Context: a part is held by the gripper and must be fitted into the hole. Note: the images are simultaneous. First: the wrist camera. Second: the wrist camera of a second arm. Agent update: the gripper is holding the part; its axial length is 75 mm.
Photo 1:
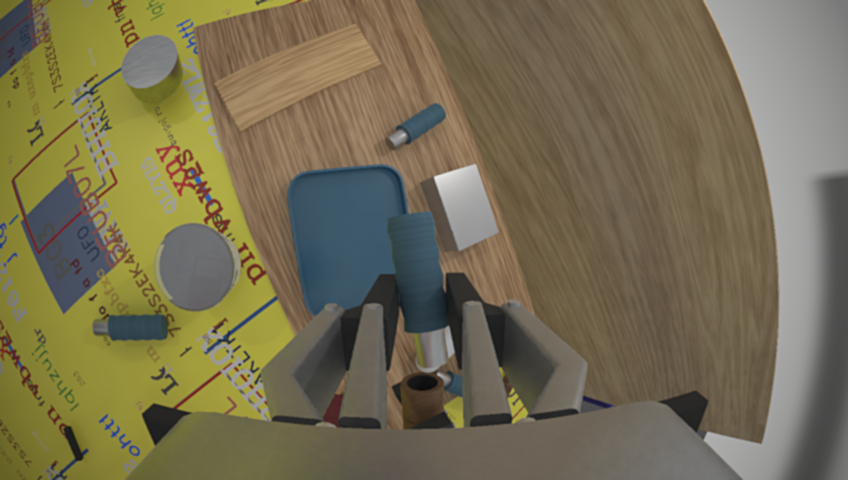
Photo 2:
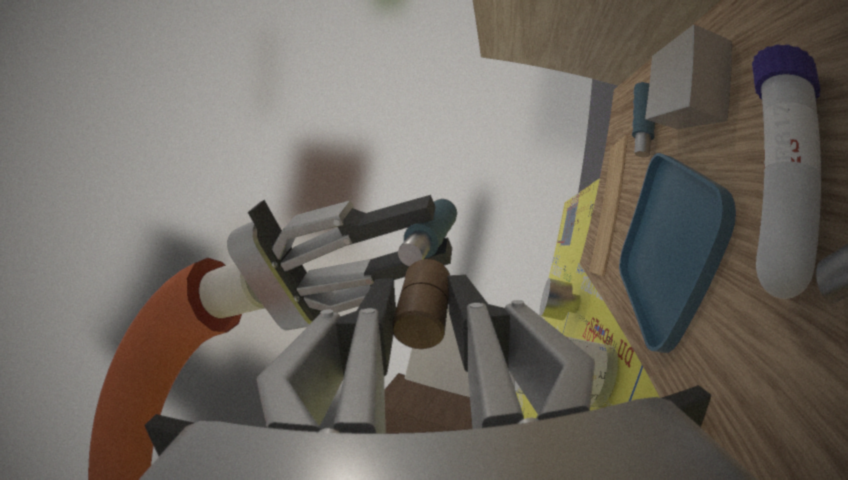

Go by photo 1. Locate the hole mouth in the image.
(422, 382)
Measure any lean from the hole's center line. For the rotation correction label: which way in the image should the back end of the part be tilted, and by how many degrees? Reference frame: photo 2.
Left, 12°
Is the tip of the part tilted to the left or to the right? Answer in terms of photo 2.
The tip is tilted to the left.
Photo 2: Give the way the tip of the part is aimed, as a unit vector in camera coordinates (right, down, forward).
[-0.31, 0.41, -0.86]
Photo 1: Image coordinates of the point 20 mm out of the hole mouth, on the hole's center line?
(421, 351)
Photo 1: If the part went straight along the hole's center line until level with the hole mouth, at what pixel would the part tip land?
(433, 393)
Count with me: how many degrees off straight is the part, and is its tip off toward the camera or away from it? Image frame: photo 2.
2 degrees, toward the camera.
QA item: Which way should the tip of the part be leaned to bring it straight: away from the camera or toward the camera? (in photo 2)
The tip should be leaned 2° away from the camera.
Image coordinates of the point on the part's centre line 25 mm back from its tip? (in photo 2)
(423, 238)
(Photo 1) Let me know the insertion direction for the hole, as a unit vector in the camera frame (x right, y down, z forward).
[0.02, 0.99, 0.15]
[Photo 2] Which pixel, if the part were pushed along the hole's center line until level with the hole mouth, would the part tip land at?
(404, 274)
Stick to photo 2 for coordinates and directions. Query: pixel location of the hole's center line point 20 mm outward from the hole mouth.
(432, 257)
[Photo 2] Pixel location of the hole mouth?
(428, 277)
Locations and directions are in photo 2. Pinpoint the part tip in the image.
(409, 255)
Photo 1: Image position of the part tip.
(433, 362)
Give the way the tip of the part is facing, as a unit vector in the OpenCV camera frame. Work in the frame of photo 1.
[0.16, 0.99, -0.01]
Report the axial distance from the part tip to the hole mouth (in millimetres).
19
